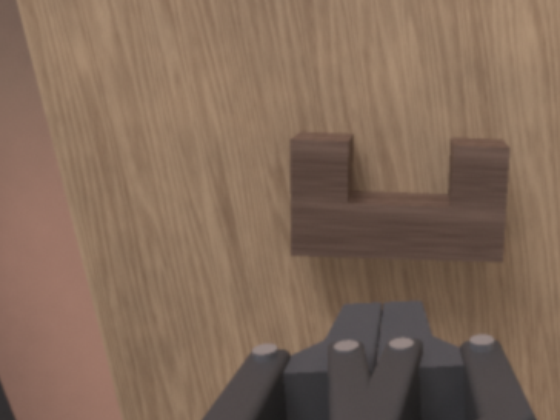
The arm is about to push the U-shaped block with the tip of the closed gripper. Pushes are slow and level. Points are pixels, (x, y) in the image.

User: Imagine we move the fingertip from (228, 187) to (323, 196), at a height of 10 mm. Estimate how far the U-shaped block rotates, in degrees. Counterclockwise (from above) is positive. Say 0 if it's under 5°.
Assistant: 0
